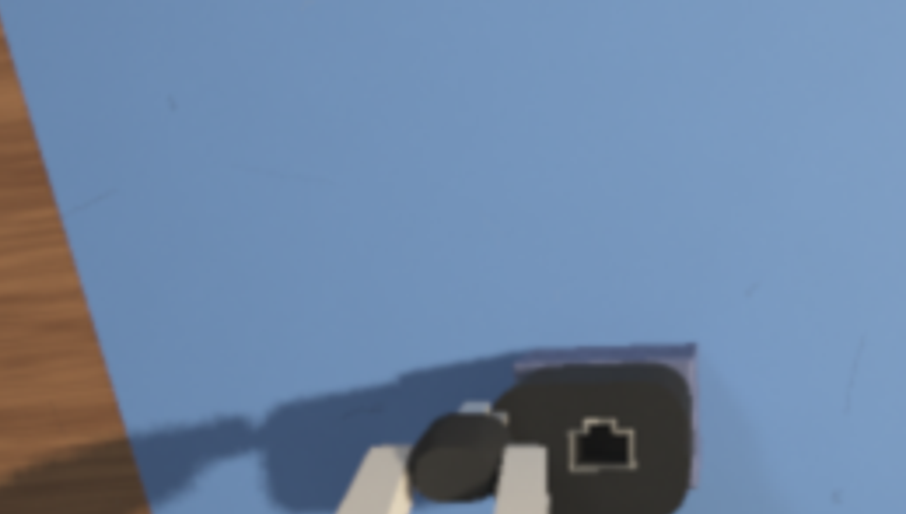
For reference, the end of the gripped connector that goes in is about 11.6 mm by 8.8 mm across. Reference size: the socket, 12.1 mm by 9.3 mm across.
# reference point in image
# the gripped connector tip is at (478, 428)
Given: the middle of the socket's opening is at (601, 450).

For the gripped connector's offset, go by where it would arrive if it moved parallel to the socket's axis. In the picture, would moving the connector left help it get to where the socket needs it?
No

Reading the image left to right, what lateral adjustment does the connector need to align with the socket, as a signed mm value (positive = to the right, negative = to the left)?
+25 mm

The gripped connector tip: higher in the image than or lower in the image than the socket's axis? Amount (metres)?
Higher, 0.004 m

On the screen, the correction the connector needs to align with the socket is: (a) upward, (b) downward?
(b) downward

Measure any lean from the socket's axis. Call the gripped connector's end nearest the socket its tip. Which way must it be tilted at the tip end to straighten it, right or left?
right

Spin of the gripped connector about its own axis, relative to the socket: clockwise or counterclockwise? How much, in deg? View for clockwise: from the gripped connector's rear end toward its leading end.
Clockwise, 3°

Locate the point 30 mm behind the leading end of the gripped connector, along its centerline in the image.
(457, 465)

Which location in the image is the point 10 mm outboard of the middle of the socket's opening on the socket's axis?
(595, 460)

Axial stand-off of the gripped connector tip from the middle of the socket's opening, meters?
Can't tell exactly when looking along the axis: roughly 0.000 to 0.016 m. A side view would help.

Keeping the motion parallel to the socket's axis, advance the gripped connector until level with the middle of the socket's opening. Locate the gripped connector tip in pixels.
(481, 425)

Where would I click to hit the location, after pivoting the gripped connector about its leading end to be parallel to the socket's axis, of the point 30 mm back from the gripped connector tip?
(438, 461)
